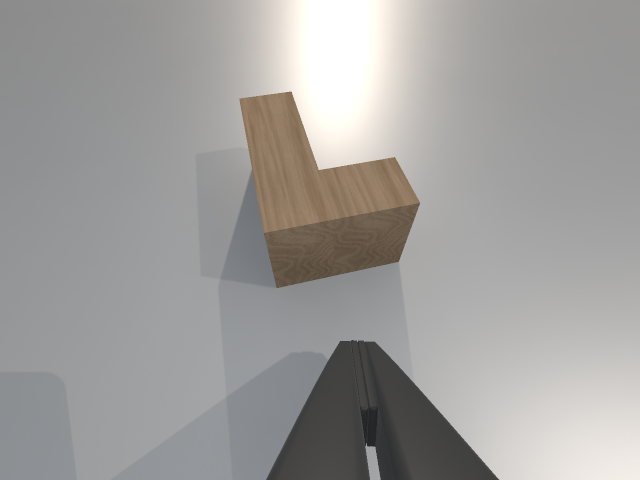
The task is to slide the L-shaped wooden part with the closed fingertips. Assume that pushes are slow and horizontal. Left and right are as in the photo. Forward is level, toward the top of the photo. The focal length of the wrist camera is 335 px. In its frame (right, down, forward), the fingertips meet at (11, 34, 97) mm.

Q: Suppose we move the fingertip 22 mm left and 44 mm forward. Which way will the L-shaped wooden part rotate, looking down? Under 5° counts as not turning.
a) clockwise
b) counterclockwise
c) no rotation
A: a

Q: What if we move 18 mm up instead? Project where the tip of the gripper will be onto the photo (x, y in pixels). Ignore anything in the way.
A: (362, 334)

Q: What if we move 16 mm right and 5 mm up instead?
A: (414, 349)
